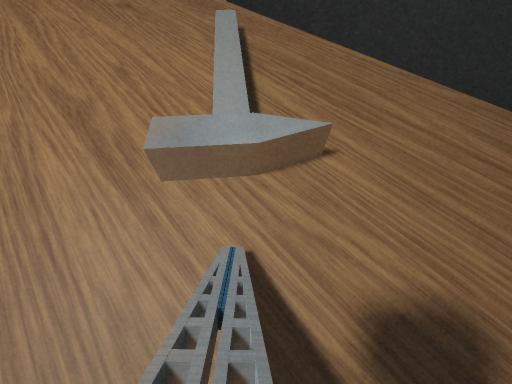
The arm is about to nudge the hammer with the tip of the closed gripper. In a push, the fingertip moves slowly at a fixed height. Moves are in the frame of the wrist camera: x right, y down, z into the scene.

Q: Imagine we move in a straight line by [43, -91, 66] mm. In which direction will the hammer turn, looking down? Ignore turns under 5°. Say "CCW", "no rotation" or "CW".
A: CCW

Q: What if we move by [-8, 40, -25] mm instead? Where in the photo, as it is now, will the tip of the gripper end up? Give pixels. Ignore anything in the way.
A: [208, 369]
